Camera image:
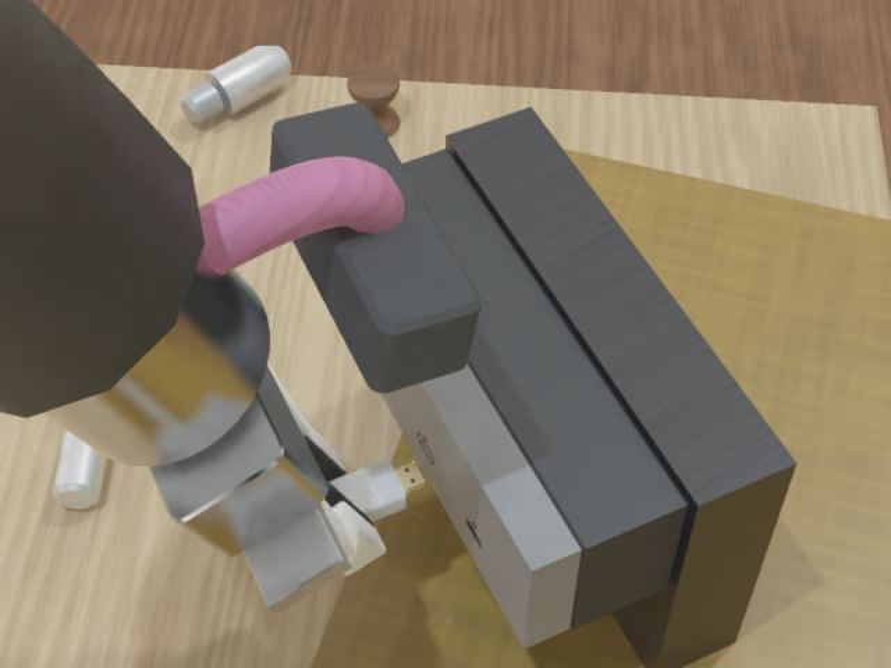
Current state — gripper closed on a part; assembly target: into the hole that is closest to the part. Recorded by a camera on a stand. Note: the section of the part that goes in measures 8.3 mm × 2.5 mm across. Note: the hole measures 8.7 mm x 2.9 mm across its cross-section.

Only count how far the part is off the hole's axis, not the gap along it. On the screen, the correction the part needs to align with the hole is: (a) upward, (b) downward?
(a) upward

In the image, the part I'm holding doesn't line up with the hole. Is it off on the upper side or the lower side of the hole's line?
lower

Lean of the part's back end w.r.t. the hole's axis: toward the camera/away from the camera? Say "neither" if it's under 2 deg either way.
neither
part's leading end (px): (420, 473)
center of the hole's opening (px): (425, 447)
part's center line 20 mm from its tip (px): (353, 500)
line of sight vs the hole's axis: 76 deg
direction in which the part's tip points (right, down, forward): [0.90, -0.34, 0.27]
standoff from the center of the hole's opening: 2.9 mm
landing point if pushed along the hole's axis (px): (430, 469)
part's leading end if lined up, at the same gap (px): (415, 451)
